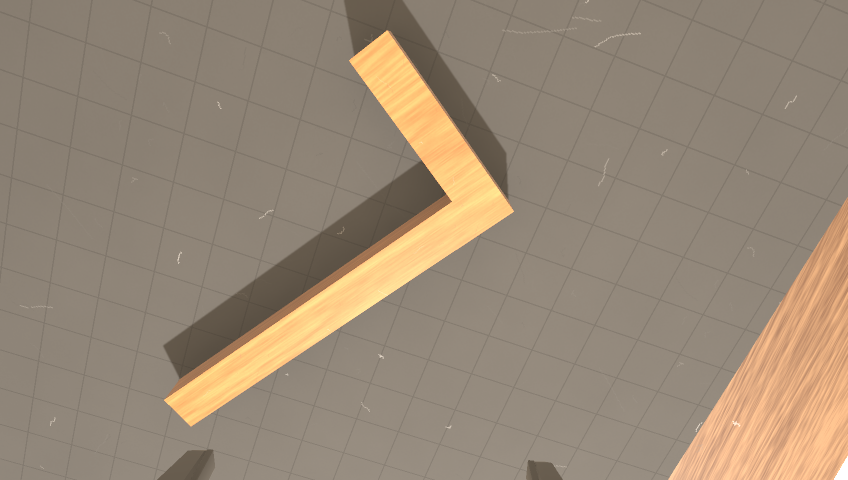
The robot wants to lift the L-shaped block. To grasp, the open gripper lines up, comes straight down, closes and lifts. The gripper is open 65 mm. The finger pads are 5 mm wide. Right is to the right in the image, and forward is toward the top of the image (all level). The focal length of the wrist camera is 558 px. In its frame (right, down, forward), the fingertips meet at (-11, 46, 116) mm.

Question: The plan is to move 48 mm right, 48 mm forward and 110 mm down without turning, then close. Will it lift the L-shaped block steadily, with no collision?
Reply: No.
